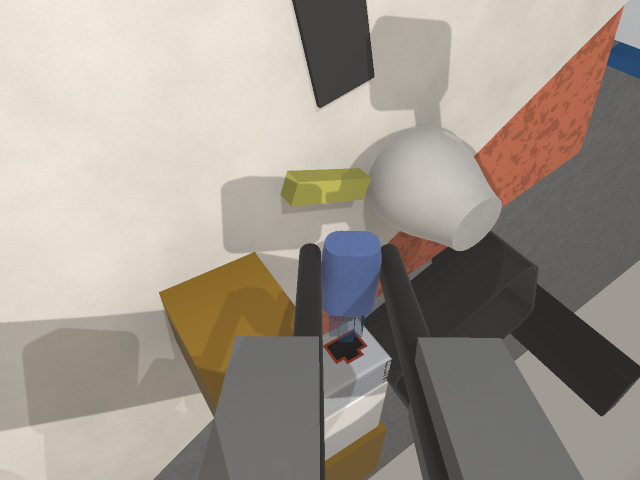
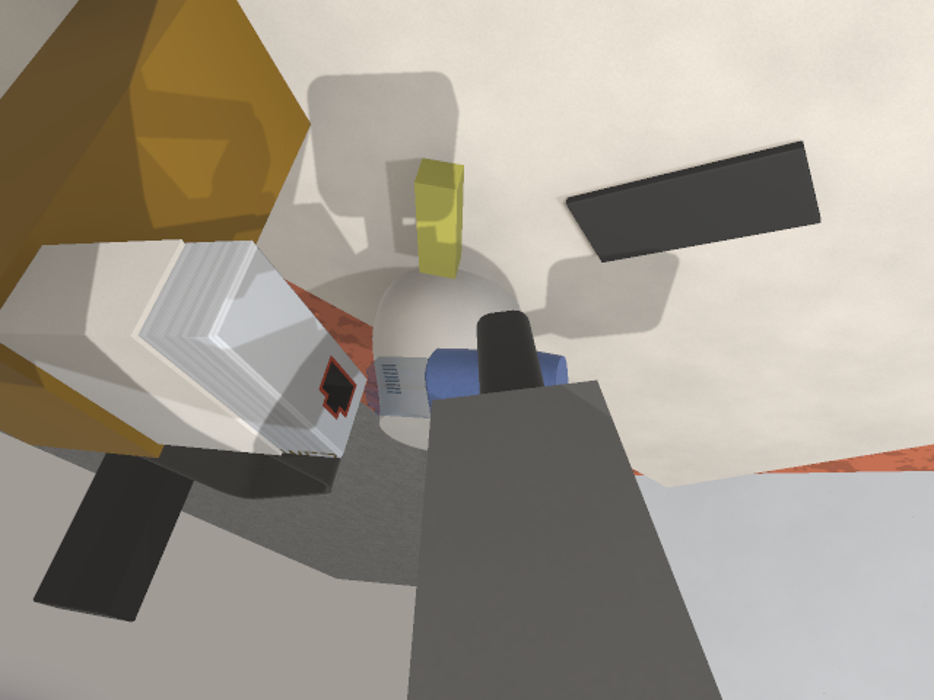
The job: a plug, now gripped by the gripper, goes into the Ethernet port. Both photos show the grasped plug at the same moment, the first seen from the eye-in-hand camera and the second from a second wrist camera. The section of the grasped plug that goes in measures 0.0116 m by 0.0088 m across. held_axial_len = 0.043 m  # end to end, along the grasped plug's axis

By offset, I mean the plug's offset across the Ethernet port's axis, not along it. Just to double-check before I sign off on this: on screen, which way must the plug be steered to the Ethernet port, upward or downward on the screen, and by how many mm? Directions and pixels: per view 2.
Downward, 0.8 mm

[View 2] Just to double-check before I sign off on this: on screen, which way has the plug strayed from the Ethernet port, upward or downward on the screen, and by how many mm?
Upward, 0.8 mm

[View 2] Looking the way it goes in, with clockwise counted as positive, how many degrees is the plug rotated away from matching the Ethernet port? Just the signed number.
+33

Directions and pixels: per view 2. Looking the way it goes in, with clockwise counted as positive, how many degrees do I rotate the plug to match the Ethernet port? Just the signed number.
-33

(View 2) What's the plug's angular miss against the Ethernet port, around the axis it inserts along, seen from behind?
33 degrees clockwise
